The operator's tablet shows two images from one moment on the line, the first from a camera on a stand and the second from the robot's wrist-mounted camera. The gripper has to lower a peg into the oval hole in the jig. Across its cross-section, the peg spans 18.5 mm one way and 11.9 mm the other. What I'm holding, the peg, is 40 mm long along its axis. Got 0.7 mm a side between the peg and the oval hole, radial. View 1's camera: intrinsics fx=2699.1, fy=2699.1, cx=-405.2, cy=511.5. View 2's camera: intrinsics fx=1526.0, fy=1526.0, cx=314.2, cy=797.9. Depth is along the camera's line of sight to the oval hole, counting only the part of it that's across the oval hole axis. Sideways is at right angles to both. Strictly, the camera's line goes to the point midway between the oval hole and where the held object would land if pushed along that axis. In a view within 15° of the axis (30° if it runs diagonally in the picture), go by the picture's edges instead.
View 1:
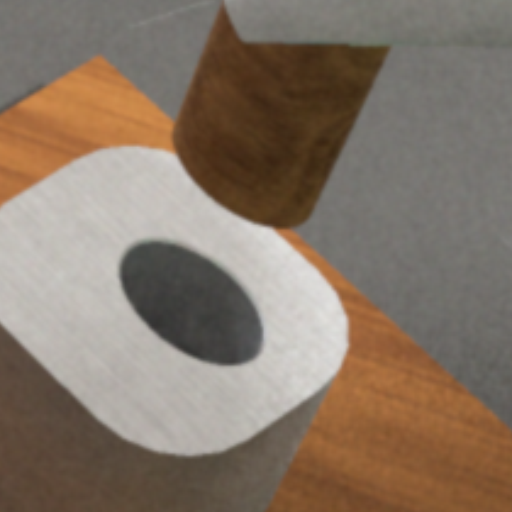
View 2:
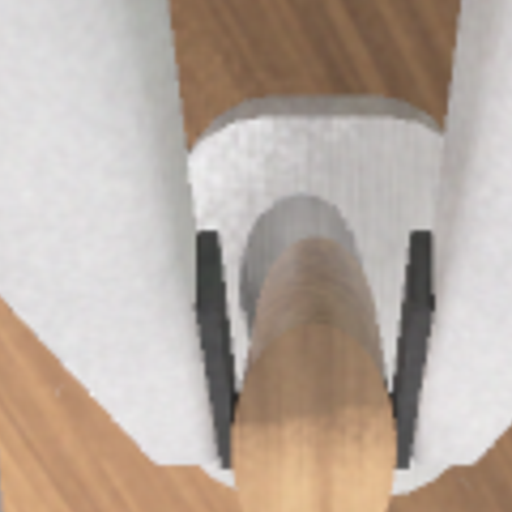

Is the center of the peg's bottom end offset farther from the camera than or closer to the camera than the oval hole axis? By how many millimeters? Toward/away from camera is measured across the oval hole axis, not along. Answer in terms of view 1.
1.5 mm closer
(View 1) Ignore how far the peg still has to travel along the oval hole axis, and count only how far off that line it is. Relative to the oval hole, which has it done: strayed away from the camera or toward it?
toward
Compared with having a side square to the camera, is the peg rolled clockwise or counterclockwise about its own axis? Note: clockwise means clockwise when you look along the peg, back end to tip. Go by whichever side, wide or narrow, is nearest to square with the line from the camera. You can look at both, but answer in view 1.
Clockwise
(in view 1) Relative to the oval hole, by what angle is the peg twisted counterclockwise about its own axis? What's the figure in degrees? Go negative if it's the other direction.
0
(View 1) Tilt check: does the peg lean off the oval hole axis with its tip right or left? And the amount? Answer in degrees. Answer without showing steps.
0°
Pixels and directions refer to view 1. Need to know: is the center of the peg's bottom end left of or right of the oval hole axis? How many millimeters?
0.5 mm left
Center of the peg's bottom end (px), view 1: (242, 168)
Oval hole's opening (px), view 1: (192, 300)
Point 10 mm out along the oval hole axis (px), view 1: (214, 248)
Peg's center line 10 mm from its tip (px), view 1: (268, 107)
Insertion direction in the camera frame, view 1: [-0.06, 0.53, 0.85]
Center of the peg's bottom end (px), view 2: (316, 338)
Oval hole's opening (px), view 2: (301, 291)
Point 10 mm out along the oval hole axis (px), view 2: (300, 308)
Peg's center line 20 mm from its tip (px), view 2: (315, 388)
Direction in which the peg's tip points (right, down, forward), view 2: [0.01, -0.47, 0.88]
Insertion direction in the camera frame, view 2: [0.00, -0.48, 0.88]
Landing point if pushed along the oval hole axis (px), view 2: (316, 288)
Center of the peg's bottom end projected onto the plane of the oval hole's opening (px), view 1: (183, 308)
